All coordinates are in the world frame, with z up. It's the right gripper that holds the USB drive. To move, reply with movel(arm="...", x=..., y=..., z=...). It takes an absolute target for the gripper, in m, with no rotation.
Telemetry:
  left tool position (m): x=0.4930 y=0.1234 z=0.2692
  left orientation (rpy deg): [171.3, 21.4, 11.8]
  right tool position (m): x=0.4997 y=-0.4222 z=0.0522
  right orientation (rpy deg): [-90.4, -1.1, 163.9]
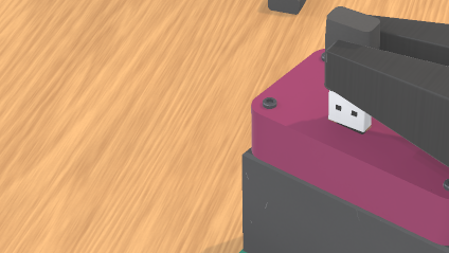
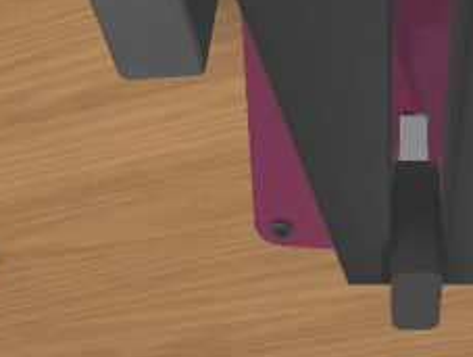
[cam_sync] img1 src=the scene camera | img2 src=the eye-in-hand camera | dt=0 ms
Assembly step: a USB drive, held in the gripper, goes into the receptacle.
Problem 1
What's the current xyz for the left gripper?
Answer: x=0.4930 y=0.1234 z=0.2692
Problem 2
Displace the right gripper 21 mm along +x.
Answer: movel(arm="right", x=0.5207, y=-0.4222, z=0.0522)
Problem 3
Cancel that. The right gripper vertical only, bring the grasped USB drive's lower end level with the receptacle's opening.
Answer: movel(arm="right", x=0.4997, y=-0.4222, z=0.0520)
